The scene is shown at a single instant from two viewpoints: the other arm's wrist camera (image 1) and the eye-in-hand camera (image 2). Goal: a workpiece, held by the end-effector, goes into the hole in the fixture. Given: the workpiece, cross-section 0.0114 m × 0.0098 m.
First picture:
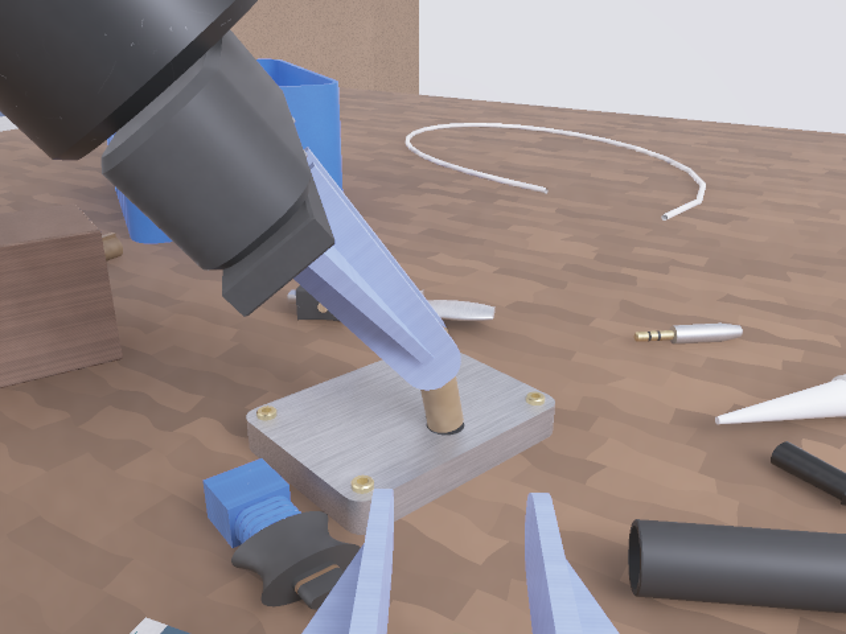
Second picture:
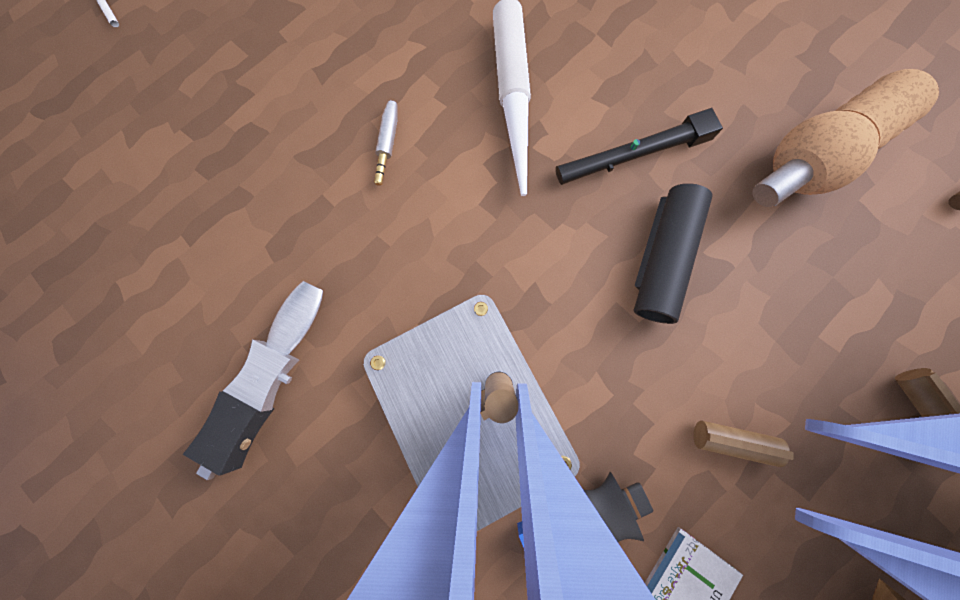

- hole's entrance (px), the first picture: (445, 424)
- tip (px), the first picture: (445, 421)
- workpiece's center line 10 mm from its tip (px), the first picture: (439, 390)
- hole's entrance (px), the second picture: (498, 385)
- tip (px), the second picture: (498, 385)
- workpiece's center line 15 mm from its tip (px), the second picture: (500, 396)
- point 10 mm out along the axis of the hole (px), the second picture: (499, 386)
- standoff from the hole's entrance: 1.0 mm
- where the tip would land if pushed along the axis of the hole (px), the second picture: (498, 385)
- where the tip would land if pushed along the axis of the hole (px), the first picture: (445, 424)

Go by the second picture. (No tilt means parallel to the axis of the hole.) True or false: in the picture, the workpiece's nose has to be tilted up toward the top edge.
False

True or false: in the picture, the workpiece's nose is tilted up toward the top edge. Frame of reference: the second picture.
True

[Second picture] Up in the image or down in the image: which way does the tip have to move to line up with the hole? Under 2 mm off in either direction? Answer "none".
none

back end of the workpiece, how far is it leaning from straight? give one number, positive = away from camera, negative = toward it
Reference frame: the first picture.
-4°
